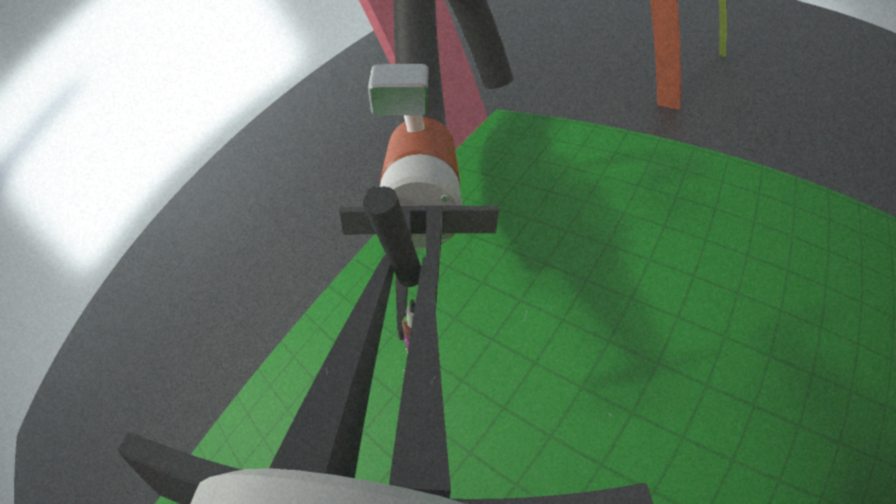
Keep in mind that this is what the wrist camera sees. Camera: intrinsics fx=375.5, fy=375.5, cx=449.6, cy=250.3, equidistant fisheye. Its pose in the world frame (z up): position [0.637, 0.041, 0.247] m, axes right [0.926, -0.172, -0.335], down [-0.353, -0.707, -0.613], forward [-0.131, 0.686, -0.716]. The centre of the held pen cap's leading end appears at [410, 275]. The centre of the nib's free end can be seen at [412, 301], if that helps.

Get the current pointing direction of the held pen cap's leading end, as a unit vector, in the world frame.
[-0.20, 0.19, -0.96]
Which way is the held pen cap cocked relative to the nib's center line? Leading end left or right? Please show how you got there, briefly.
Leading end at [410, 275]
30 mm back along its center line: [392, 230]
If it were straight, that would be at [406, 220]
The difference has a component of 14.7 px left
At about 3.17 px/mm, that's 14.7 / 3.17 = 4.6 mm
Its back end leans asin(4.6 / 30) = 9° that way, so its leading end points right
Final answer: Right
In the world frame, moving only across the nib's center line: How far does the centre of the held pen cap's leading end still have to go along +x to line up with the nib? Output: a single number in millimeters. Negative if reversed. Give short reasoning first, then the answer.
Move right ≈ -0.2 mm, along [0.93, -0.04, -0.36]
Move farther from the camera ≈ -4.3 mm, along [0.07, 1.00, 0.07]
x: -0.2 × 0.93 + -4.3 × 0.07 = -0.5 mm
Final answer: -0.5
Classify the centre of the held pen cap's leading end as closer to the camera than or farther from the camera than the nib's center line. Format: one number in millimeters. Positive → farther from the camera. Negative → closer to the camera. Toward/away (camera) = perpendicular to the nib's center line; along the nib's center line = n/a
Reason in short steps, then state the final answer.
Leading end at [410, 275], nib at [412, 301]
Gap along the axis ≈ 11.1 mm
Pushed straight on, it lands at [412, 291]
Its miss has a component of 9.1 px farther from the camera
Scale that way ≈ 2.11 px/mm
Offset = 9.1 / 2.11 = 4.3 mm
Final answer: 4.3
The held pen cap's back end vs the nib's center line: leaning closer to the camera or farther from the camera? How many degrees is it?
Closer, 7°
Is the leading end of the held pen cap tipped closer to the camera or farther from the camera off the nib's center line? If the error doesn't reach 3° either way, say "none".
Farther
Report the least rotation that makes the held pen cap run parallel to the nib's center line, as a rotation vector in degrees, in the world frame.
[-5, 9, 3]
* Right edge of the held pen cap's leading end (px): [423, 273]
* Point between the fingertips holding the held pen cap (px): [408, 264]
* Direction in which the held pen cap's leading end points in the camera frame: [0.10, 0.52, 0.85]
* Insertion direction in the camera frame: [-0.03, 0.63, 0.77]
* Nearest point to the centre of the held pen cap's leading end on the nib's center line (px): [410, 285]
